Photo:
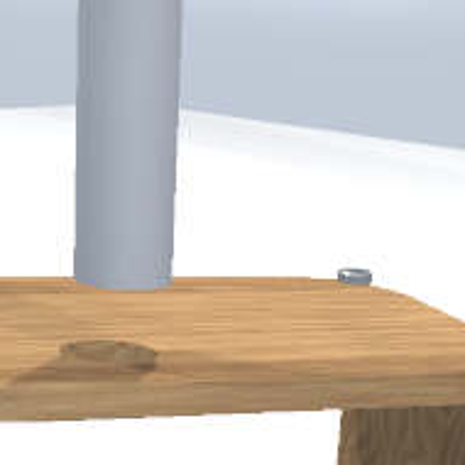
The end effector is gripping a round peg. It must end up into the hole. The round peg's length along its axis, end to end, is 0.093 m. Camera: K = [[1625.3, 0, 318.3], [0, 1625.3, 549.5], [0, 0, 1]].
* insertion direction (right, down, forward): [-0.08, 0.94, 0.34]
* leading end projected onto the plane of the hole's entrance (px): (120, 354)
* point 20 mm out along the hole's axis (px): (113, 216)
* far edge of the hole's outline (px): (109, 340)
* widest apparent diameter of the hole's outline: 98 px
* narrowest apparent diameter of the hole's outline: 23 px
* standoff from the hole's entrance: 11.2 mm
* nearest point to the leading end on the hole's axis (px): (111, 277)
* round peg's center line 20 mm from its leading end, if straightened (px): (128, 139)
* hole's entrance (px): (108, 351)
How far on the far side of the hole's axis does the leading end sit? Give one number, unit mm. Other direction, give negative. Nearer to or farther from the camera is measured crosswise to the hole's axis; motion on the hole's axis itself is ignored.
-1.1
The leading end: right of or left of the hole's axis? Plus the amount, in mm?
1.7 mm right
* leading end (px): (123, 279)
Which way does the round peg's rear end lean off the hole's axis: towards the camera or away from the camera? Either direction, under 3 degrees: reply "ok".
ok
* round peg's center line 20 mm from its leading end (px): (126, 139)
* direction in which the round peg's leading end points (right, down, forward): [-0.07, 0.93, 0.36]
